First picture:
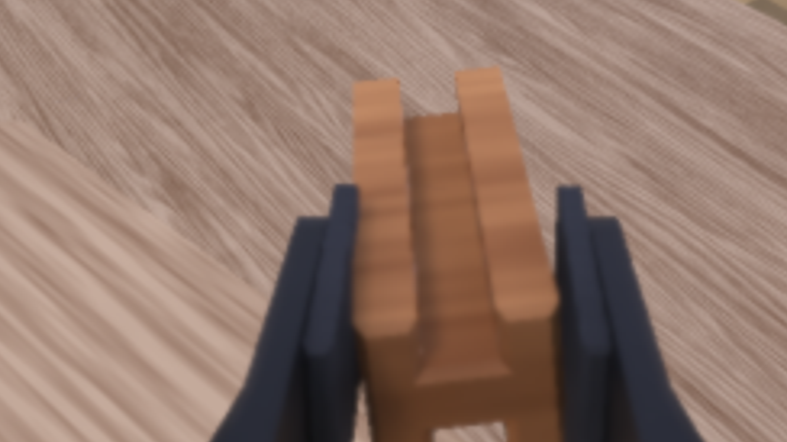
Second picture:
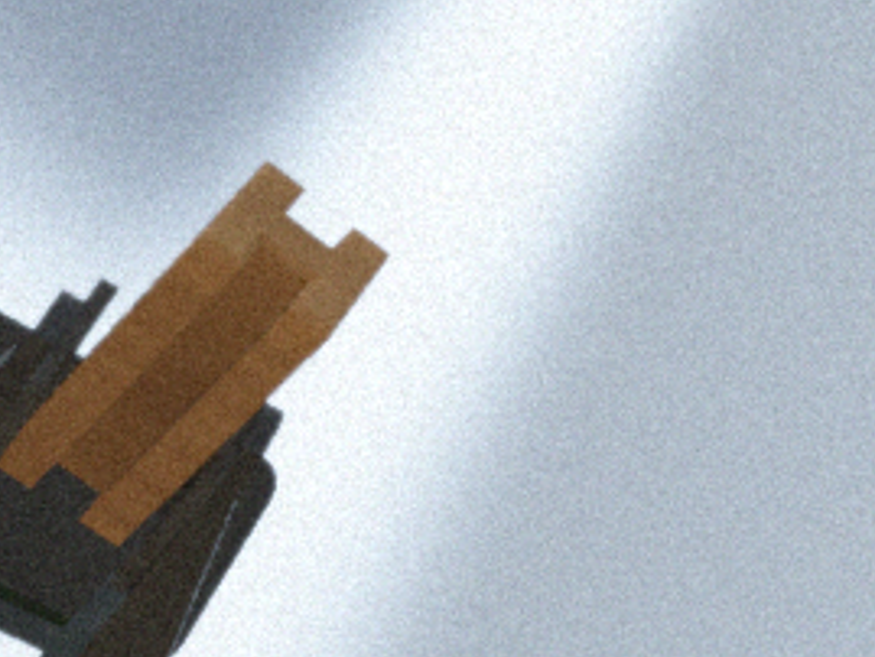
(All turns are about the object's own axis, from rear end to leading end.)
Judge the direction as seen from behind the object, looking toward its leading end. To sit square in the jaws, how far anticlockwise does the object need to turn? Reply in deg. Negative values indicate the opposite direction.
-5
